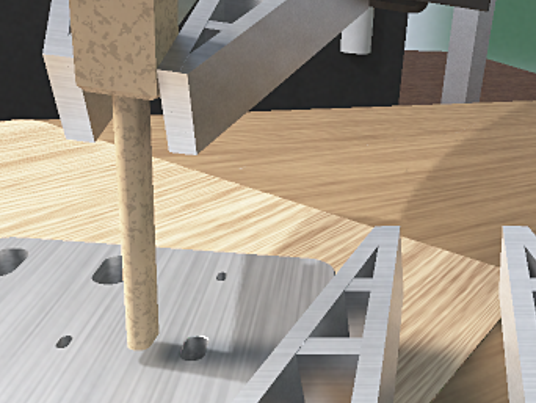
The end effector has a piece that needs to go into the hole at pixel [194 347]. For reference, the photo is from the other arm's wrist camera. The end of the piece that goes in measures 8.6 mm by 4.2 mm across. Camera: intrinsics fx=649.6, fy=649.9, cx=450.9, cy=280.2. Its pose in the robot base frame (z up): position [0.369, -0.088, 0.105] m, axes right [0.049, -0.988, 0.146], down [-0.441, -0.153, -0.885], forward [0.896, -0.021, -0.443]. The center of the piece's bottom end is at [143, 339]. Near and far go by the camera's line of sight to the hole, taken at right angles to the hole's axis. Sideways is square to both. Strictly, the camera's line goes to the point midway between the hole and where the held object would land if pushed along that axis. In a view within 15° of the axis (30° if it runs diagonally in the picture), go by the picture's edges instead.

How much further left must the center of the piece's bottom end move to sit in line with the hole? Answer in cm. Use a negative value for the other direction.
-0.92
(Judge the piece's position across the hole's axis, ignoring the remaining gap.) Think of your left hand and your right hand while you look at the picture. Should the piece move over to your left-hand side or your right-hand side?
It should move over to the right-hand side.
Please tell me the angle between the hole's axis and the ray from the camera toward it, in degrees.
57 degrees
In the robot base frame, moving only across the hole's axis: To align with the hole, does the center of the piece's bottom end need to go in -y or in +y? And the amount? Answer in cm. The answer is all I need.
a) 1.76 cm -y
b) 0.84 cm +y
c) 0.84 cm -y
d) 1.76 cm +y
c
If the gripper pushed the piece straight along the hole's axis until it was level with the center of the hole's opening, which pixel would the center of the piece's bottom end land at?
[144, 351]
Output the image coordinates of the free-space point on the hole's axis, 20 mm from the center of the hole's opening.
[191, 259]
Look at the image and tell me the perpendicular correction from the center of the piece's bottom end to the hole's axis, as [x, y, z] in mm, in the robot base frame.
[3.8, -8.4, 0.0]
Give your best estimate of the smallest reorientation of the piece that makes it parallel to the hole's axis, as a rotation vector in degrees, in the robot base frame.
[0, -2, 0]
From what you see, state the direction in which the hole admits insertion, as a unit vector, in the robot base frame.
[0.00, 0.00, -1.00]
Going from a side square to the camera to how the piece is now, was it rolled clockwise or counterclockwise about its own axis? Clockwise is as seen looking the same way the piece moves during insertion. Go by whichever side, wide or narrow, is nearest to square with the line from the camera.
Clockwise
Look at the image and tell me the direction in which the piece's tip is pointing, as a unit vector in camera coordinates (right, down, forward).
[-0.15, 0.90, 0.41]
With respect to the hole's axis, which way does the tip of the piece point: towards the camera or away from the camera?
Towards
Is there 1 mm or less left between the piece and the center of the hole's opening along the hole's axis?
No
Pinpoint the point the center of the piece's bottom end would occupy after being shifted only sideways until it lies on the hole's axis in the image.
[194, 335]
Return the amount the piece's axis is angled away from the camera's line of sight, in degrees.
60 degrees
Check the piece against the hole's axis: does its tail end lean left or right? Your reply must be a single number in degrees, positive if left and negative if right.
-1
